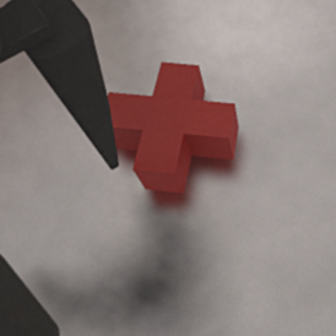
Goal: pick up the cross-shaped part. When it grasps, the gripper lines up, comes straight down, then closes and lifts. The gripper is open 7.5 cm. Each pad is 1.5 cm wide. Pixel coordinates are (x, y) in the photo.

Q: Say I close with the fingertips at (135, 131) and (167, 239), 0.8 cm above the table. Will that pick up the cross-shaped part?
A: No
